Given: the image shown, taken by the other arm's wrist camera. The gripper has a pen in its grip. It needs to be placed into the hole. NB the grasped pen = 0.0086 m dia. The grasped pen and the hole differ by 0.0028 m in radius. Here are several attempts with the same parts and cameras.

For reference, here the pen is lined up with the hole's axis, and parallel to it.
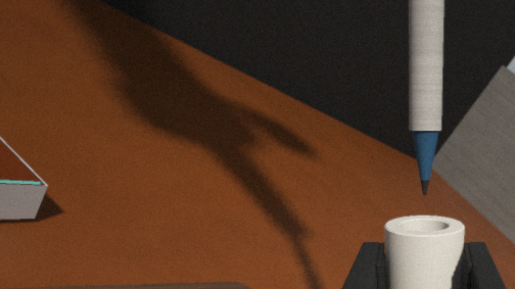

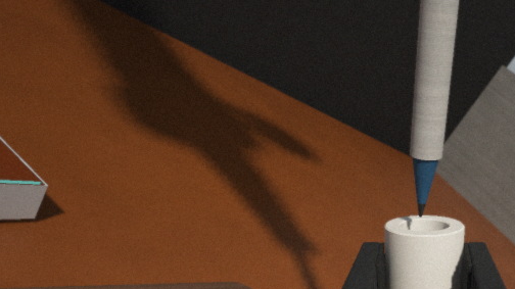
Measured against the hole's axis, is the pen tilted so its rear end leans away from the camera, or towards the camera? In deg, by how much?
10° towards
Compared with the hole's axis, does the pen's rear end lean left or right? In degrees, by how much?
5° right
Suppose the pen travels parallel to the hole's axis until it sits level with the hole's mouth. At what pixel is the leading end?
(420, 225)

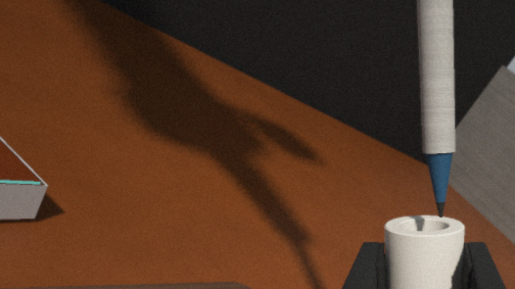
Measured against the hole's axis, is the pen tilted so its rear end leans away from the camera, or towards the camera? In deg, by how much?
2° away
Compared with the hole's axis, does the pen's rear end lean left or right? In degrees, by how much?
3° left
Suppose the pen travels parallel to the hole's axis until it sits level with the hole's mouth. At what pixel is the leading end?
(440, 228)

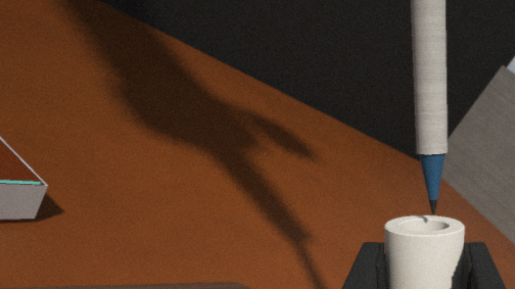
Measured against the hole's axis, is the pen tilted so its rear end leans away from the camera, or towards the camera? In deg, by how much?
1° towards
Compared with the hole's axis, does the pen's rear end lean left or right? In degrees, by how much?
2° left
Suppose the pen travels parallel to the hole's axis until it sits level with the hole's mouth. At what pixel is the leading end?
(433, 222)
